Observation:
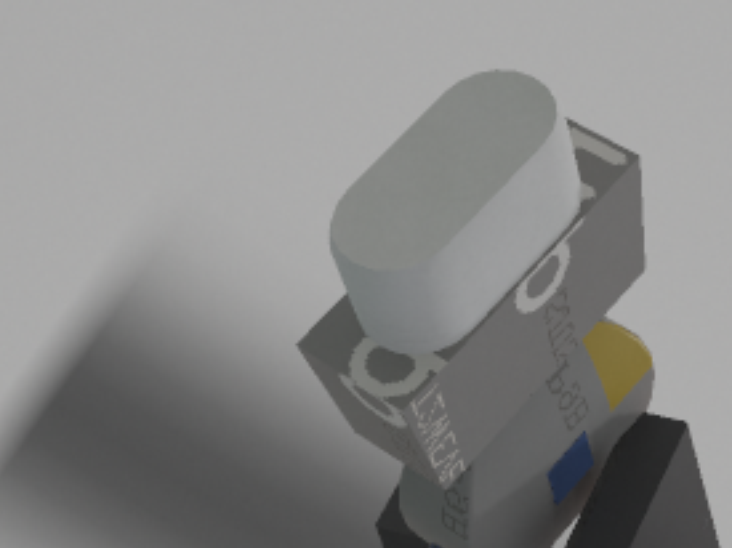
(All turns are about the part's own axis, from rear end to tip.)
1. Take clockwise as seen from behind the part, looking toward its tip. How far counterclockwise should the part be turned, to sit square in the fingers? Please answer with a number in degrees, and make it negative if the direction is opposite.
-17.1
